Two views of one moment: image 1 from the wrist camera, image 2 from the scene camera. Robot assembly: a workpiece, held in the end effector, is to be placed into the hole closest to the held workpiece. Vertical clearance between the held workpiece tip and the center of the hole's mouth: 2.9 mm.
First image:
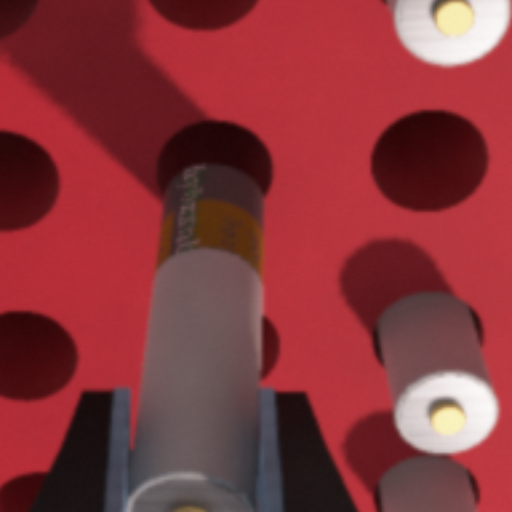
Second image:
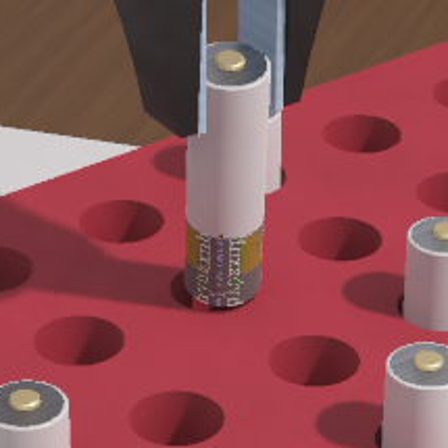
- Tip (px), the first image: (214, 202)
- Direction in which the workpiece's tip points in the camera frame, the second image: [-0.04, 0.73, 0.68]
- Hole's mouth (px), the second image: (213, 287)
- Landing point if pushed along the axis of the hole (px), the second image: (222, 295)
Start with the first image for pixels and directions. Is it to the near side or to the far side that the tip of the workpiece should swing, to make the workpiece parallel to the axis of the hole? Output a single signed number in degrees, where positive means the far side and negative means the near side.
8
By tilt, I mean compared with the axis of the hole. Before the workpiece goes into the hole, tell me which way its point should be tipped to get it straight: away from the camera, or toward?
Away
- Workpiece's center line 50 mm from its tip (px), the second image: (229, 63)
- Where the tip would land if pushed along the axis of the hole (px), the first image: (213, 191)
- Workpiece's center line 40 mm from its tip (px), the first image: (196, 441)
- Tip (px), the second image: (222, 282)
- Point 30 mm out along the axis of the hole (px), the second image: (213, 148)
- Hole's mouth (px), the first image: (214, 171)
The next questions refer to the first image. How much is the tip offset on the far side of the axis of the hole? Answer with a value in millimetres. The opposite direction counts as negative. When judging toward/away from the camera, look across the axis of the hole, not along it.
3.2
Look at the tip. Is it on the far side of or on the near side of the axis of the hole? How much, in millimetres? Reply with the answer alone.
Far side, 3.2 mm
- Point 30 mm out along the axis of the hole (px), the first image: (218, 308)
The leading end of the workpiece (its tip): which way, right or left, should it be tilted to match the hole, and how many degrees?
Left, 4°
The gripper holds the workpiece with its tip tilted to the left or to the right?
The tip is tilted to the right.
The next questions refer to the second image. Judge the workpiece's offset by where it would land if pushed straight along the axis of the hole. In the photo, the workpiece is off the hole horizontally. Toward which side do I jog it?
The left side
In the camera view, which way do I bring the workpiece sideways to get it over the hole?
To the left
